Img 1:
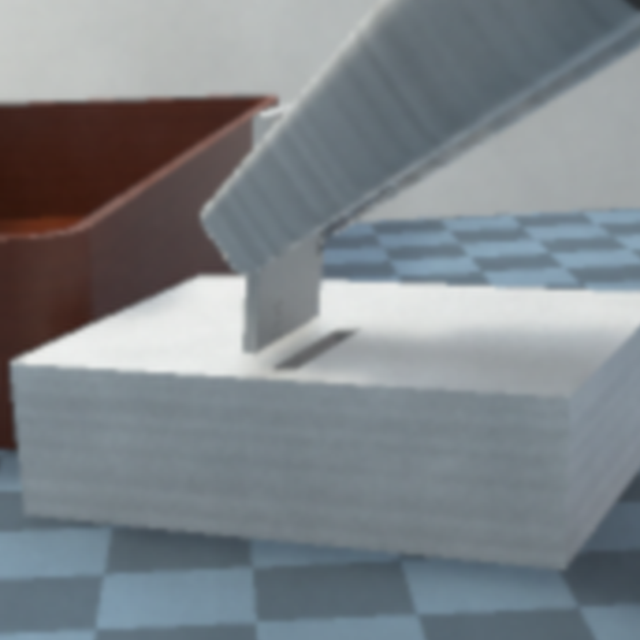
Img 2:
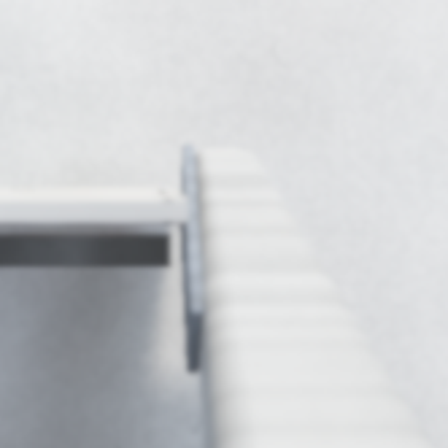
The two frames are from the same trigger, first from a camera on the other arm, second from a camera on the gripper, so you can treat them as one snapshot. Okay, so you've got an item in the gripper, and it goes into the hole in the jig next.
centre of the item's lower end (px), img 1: (281, 334)
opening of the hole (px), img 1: (317, 348)
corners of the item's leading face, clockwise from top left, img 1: (241, 352), (305, 316), (318, 318), (255, 355)
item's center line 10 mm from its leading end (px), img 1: (286, 265)
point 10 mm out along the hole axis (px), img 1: (315, 278)
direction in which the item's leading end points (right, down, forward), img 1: [-0.05, 0.91, 0.42]
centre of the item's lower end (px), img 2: (69, 197)
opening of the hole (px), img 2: (58, 250)
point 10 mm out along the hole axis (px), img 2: (53, 247)
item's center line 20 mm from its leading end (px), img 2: (59, 205)
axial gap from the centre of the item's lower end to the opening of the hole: 1 mm
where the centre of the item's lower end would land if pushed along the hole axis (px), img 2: (69, 198)
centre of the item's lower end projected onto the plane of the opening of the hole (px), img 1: (282, 344)
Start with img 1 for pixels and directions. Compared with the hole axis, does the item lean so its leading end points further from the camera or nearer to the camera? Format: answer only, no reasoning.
further
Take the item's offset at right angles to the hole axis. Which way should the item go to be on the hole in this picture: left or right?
right
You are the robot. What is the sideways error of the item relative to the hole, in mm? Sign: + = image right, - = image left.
-5 mm
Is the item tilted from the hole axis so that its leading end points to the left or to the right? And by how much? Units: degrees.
left, 5 deg
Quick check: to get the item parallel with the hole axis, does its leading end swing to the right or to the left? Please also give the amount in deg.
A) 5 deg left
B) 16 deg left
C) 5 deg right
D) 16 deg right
C
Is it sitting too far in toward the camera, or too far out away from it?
Too far out away from it
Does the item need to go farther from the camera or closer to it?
Closer to the camera, by 3 mm.
